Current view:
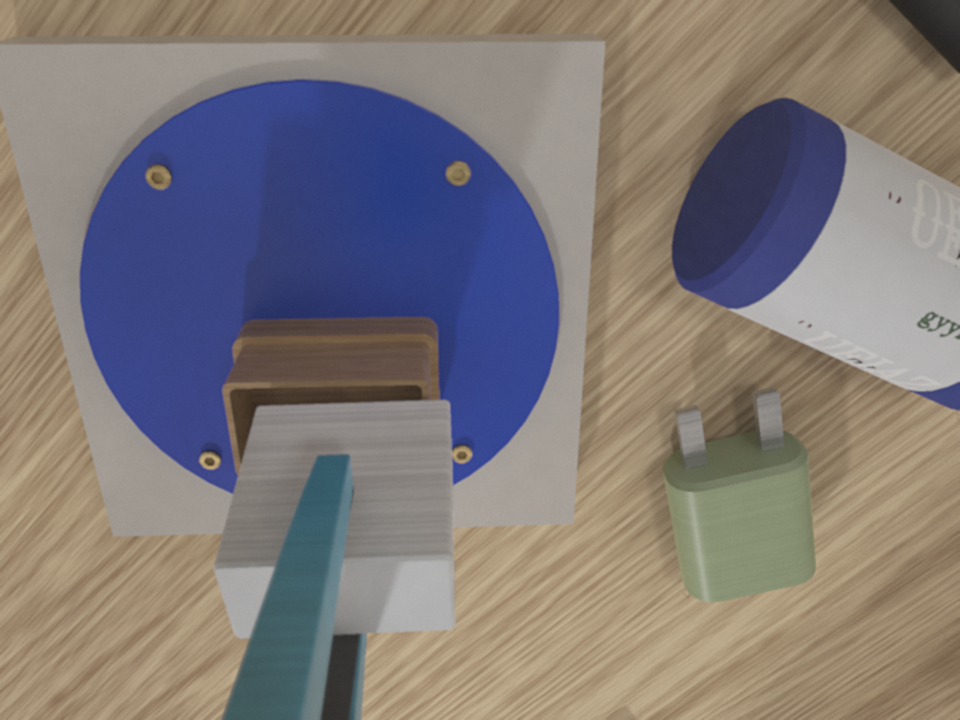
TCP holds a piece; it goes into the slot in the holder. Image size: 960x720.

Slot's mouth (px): [329, 429]
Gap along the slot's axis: 4.2 mm
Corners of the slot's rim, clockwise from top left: [228, 388], [422, 384], [425, 468], [241, 472]
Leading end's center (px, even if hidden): [357, 438]

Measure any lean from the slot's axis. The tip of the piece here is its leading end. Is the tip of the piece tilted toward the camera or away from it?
toward

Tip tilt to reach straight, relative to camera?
9.3° away from the camera.
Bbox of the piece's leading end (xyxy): [259, 400, 449, 473]

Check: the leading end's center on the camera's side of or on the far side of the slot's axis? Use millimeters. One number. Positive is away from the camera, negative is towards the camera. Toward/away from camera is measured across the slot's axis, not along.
-1.9

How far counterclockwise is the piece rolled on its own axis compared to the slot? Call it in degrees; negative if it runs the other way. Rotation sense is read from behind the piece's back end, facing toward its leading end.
+1.0

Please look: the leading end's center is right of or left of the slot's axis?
Right
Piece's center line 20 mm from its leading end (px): [350, 505]
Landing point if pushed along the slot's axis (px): [359, 427]
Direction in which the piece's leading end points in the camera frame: [-0.04, -0.60, 0.80]
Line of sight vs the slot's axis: 33.1 degrees
